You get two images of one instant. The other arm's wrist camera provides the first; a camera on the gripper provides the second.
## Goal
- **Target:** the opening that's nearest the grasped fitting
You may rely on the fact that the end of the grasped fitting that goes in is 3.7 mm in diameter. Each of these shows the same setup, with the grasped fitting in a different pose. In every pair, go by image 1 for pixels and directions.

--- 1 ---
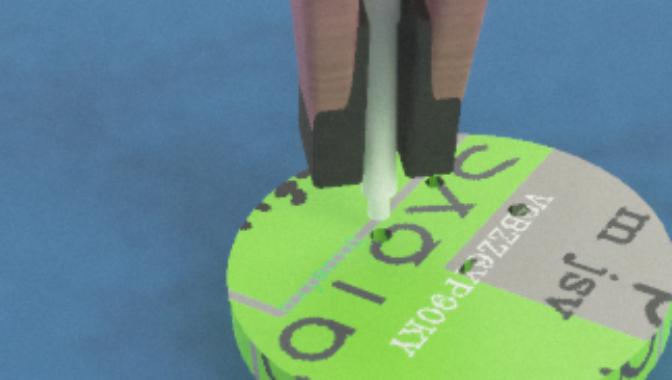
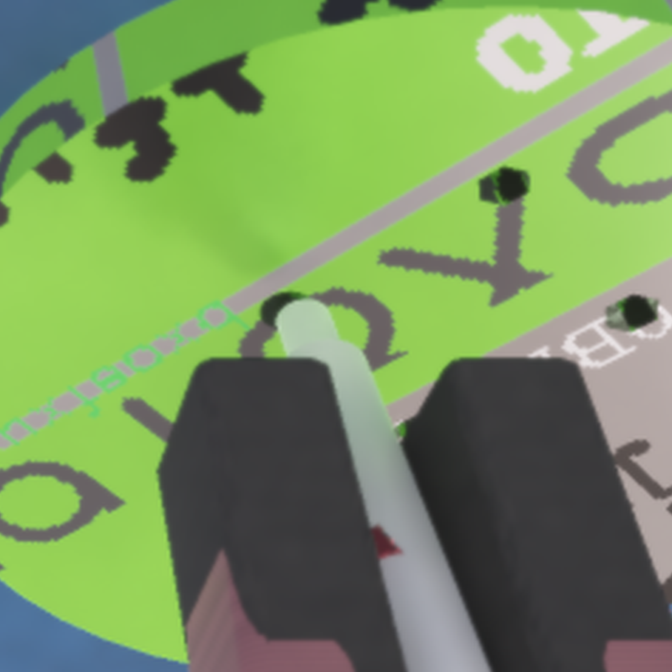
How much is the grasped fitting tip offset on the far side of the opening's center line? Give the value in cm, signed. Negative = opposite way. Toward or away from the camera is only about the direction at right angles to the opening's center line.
+0.21
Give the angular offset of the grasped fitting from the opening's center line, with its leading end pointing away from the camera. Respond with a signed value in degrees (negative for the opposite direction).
-2
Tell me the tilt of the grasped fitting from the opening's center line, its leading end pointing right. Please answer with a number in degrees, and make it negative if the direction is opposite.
-2
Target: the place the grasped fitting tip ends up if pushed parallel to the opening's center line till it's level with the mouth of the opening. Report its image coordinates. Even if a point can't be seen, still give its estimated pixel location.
[379, 227]
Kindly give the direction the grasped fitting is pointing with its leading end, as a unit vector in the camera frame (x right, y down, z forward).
[-0.03, 0.77, 0.64]

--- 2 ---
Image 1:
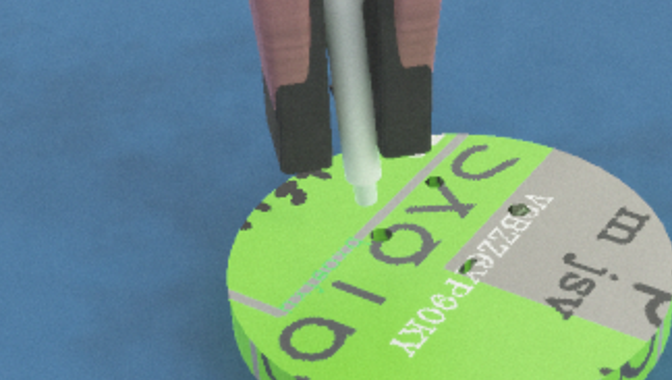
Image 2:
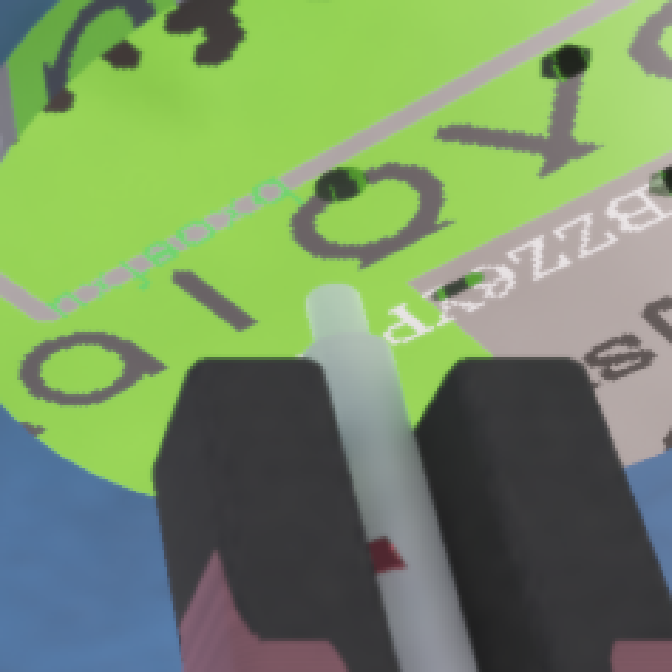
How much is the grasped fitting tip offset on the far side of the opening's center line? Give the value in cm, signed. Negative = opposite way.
-0.22
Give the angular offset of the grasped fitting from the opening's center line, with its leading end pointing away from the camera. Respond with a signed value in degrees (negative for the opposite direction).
+1
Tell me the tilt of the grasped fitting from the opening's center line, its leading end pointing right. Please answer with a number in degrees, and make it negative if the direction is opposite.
+3
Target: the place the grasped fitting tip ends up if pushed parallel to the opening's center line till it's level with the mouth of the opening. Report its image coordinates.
[369, 243]
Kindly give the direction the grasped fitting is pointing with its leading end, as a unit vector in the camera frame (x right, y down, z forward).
[0.06, 0.73, 0.68]

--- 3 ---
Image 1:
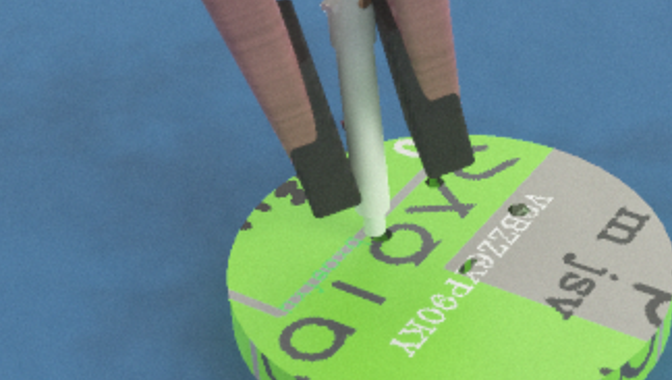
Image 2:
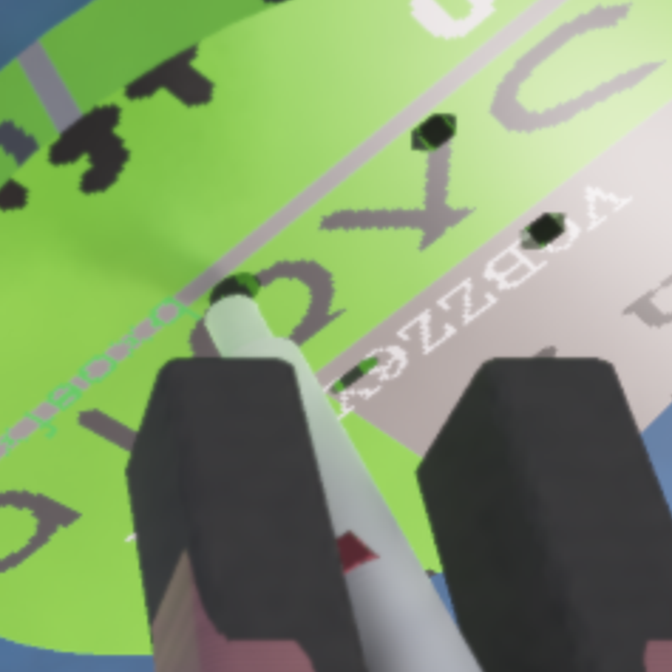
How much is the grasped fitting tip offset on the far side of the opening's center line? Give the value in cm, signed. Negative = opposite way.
-0.05
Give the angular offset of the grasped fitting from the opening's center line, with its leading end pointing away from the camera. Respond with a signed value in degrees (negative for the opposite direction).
+1
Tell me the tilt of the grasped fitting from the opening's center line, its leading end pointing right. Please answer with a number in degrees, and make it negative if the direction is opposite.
+2
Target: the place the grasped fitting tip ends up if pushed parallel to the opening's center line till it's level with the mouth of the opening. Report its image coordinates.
[375, 237]
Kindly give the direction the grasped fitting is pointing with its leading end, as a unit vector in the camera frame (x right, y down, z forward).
[0.05, 0.73, 0.69]

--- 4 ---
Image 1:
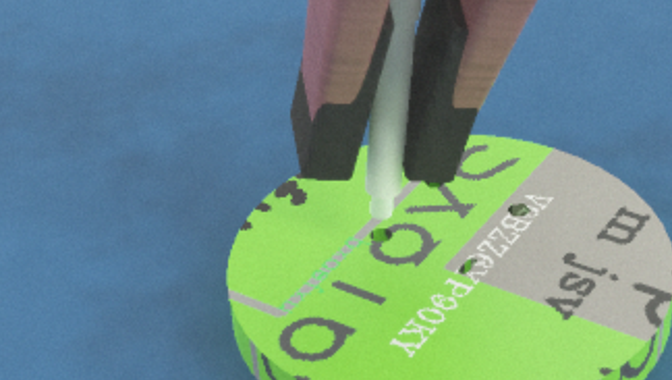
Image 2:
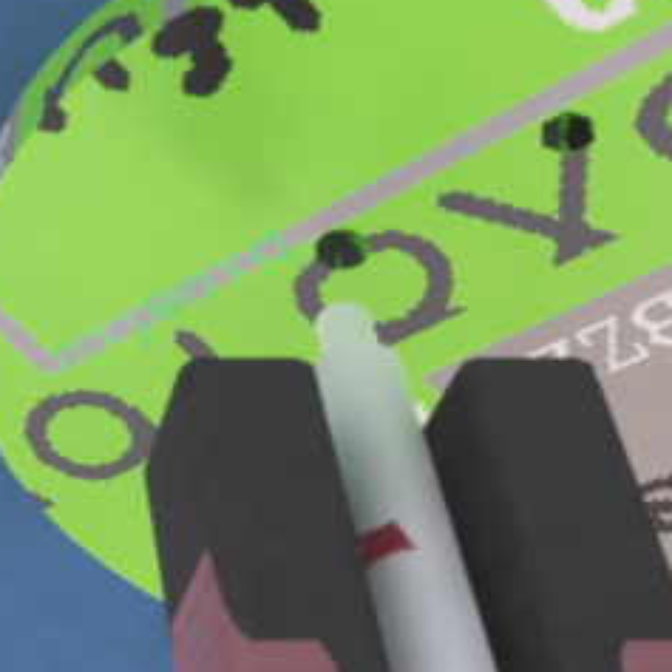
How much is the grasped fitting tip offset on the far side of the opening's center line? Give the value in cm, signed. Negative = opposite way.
-0.16
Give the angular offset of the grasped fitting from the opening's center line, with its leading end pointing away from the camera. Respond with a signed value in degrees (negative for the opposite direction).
-1
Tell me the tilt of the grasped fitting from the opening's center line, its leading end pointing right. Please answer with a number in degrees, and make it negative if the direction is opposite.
-6
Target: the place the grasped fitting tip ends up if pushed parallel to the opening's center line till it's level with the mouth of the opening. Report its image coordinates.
[382, 241]
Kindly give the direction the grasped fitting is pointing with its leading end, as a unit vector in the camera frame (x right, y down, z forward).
[-0.10, 0.76, 0.65]
